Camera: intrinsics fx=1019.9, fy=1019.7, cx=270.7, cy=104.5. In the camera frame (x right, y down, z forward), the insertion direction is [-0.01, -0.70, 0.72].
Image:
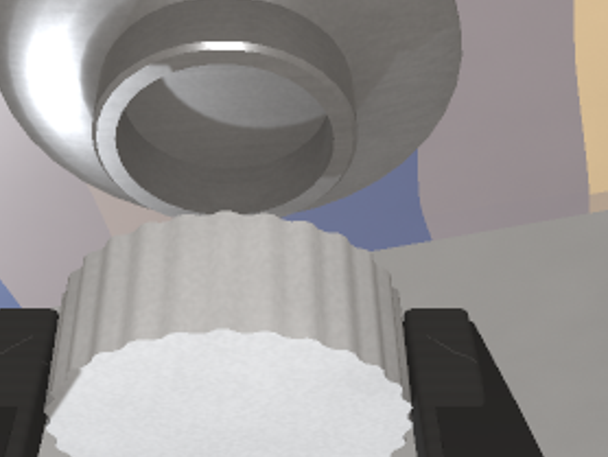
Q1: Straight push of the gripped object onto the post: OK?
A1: No. Move the gripped object 1.6 mm left and 7.5 mm to the near side. Then push it straight on.

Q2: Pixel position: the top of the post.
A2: [224, 145]

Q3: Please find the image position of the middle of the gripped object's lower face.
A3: [231, 315]

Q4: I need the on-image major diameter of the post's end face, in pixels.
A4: 255 px

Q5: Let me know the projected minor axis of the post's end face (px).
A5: 176 px

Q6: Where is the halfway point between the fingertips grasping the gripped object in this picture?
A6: [231, 327]

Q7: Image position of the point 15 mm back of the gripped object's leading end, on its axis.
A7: [229, 419]

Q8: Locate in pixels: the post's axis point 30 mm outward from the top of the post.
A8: [219, 318]

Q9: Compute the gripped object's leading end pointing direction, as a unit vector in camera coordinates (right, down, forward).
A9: [-0.01, -0.72, 0.70]

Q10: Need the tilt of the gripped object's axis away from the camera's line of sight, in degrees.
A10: 57.6 degrees

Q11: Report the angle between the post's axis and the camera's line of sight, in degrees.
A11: 46.5 degrees

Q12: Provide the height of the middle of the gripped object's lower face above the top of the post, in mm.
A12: 24.5 mm

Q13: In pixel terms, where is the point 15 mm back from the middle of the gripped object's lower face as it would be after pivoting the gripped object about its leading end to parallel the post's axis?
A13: [229, 417]

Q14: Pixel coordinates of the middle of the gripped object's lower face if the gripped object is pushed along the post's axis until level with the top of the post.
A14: [234, 179]
